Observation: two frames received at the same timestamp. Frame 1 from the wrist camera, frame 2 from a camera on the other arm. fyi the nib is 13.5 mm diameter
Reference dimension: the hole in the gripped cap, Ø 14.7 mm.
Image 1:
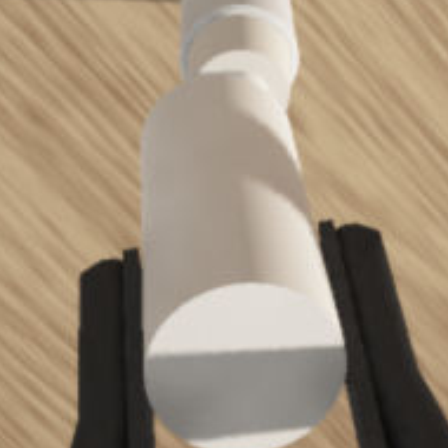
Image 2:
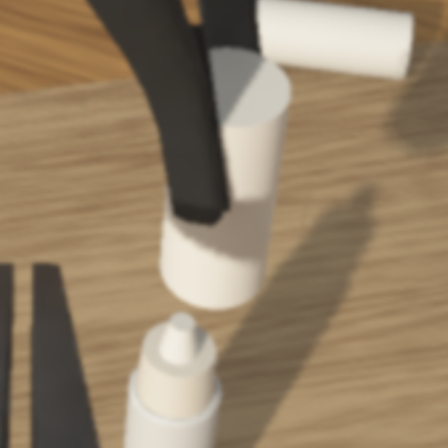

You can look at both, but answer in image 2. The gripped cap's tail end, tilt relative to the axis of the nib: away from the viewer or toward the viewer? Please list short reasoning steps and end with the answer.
If it were straight, the gripped cap would be seen about 44° from end-on
It's seen about 41° from end-on
Its tail end leans 44 - 41 = 3° toward the viewer, so its leading end points away from the viewer
=> Toward
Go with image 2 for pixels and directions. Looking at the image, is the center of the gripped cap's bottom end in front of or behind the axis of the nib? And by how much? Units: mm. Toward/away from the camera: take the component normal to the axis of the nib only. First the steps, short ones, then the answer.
Image 2: leading end at (212, 268), nib at (182, 322)
Image 1: leading end at (216, 142), nib at (242, 119)
Let g be the gap along the axis, d the offset away from image 2's camera, and s the offset to the right in image 2
s ≈ 3.9 mm
In image 2 it looks 9.0 mm out along the axis: 0.66 g + 0.75 d - 0.01 s = 9.0
In image 1 it looks -3.1 mm across the axis (right is positive): -0.97 d - 0.26 s = -3.1
Solving: g = 11.3 mm, d = 2.2 mm
=> Behind, 2.2 mm
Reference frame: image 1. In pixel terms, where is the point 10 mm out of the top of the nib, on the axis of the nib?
(245, 160)
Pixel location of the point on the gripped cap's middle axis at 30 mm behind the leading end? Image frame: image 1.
(237, 301)
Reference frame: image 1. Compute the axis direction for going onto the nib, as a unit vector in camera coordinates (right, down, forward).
[-0.05, -0.33, 0.94]
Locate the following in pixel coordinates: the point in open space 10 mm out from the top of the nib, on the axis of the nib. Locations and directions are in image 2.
(186, 280)
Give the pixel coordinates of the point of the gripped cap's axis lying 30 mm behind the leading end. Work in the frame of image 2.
(226, 135)
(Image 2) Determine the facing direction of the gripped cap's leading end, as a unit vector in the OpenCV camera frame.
[0.01, 0.76, 0.65]
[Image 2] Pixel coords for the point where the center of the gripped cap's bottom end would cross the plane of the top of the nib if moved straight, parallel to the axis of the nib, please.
(206, 315)
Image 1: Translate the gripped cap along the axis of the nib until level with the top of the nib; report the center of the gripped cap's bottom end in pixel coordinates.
(215, 96)
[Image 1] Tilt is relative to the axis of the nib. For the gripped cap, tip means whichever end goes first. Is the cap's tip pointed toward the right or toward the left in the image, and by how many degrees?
Toward the left, 3°
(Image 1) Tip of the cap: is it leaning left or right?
Left.
